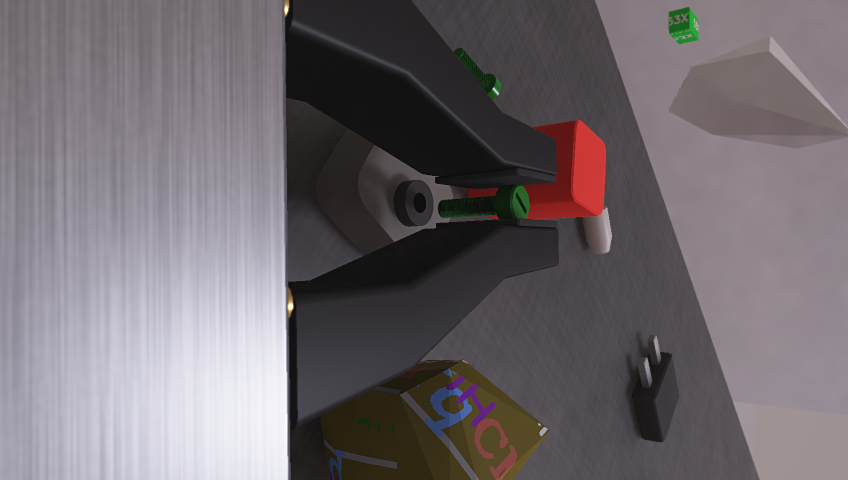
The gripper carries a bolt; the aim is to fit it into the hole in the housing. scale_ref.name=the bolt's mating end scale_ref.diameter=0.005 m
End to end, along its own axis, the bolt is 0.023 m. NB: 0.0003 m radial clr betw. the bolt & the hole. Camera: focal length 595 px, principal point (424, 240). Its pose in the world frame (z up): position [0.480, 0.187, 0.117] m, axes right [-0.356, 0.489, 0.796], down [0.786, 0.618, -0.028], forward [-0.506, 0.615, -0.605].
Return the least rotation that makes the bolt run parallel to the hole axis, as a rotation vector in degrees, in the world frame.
[0, 0, 0]
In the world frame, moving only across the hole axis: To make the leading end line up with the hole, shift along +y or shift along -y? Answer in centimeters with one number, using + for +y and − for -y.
-0.25
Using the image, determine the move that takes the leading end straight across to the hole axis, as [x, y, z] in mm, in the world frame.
[-0.6, -2.5, 0.0]
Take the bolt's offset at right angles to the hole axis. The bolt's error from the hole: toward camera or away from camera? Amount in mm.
Away from camera, 1.4 mm.
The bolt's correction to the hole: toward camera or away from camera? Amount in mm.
Toward camera, 1.4 mm.
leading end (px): (442, 209)
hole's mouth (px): (419, 202)
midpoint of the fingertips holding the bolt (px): (516, 204)
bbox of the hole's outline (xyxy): [413, 192, 426, 213]
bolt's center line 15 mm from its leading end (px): (491, 205)
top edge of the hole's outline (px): (419, 192)
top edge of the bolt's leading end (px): (442, 199)
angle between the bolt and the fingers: 90 degrees
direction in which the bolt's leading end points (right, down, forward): [-0.80, 0.03, 0.60]
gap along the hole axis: 0.63 cm
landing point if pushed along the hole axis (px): (423, 210)
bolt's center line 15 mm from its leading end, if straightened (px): (491, 205)
